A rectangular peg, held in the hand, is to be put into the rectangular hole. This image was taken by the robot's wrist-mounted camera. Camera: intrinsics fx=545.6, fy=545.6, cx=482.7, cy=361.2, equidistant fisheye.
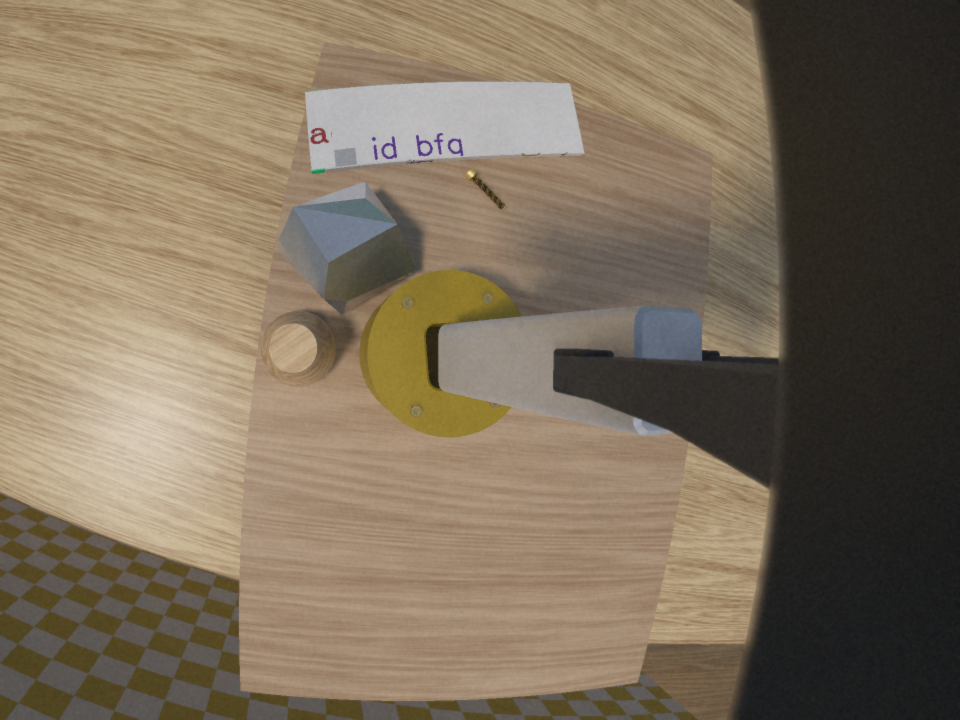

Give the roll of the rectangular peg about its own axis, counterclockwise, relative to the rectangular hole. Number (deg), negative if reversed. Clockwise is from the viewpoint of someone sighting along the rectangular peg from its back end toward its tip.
-4

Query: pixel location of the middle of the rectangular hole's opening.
(452, 355)

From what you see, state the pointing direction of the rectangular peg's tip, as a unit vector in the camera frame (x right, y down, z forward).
[-0.41, -0.03, 0.91]

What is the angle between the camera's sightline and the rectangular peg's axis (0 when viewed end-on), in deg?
22

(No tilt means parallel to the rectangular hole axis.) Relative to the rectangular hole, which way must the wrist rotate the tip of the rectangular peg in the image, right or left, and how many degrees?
Right, 8 degrees

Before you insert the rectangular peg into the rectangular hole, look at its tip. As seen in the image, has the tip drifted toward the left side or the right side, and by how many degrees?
The left side, 8 degrees

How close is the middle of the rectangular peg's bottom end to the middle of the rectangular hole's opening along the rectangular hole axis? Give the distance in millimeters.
Can't tell exactly when looking along the axis: about 21 to 47 mm. A side view would settle it.

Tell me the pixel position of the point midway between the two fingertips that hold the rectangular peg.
(620, 369)

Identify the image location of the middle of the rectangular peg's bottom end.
(461, 357)

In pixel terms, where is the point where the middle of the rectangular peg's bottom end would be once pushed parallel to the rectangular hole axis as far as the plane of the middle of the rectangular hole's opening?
(444, 357)

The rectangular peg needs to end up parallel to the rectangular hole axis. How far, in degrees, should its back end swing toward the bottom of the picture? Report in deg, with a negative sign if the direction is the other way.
-1

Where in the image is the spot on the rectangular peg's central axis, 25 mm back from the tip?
(487, 359)
